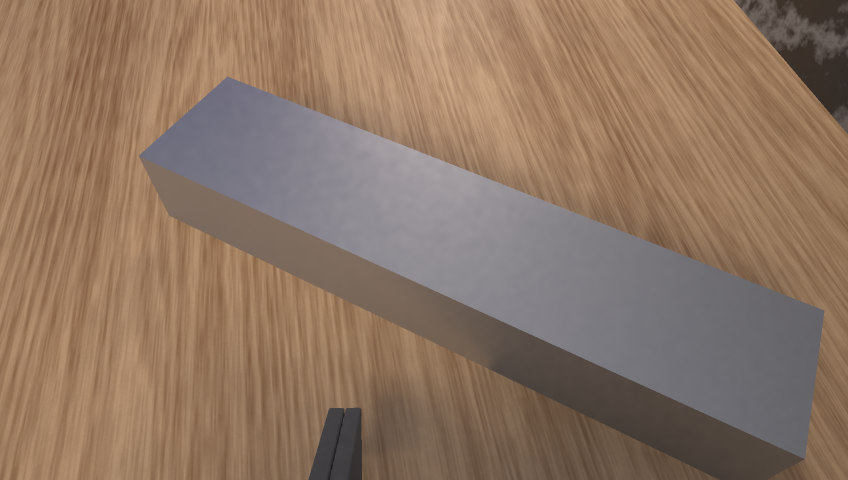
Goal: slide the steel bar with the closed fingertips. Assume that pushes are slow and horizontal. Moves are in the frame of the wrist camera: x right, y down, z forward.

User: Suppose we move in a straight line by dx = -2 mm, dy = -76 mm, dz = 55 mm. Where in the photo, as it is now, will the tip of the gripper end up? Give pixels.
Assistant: (362, 151)

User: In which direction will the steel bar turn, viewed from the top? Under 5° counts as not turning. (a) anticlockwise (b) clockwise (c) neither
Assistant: b

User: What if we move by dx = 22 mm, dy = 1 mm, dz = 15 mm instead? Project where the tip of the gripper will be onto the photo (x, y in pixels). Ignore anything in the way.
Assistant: (438, 425)
